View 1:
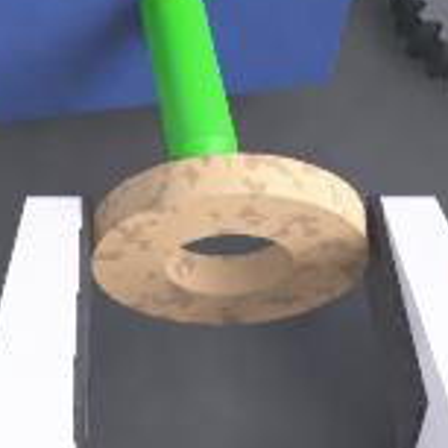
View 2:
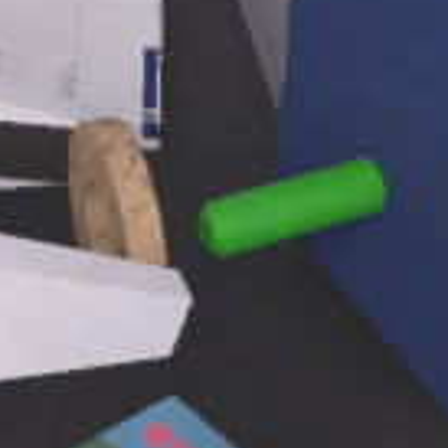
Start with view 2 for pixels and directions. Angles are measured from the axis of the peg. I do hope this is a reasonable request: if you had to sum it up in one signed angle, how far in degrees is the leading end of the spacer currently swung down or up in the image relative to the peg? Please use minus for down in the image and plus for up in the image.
-5°

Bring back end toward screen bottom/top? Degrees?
Toward screen bottom, 5°

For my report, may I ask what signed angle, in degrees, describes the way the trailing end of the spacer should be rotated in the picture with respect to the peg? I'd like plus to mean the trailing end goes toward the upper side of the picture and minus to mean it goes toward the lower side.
-5°

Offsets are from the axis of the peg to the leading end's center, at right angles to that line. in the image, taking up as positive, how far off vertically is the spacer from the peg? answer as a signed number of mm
+3.6 mm

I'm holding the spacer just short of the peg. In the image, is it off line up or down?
up

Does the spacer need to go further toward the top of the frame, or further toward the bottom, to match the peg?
Further toward the bottom

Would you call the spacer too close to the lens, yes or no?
Yes

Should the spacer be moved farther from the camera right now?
Yes

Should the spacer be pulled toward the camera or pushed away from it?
pushed

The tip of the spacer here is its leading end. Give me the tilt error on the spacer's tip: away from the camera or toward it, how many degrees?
Toward the camera, 7°
